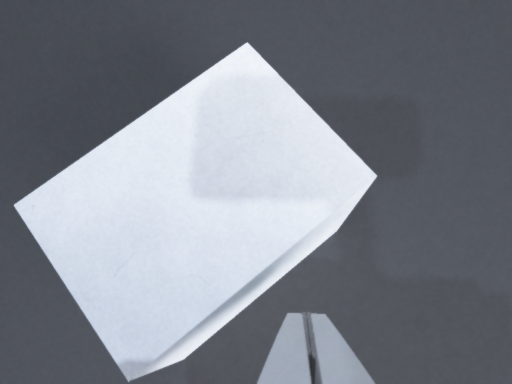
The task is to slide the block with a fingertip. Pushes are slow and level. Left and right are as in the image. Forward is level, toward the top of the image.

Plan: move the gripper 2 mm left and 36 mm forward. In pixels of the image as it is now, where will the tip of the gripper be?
[293, 201]

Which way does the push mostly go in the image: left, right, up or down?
up

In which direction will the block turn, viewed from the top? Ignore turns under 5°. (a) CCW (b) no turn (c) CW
a
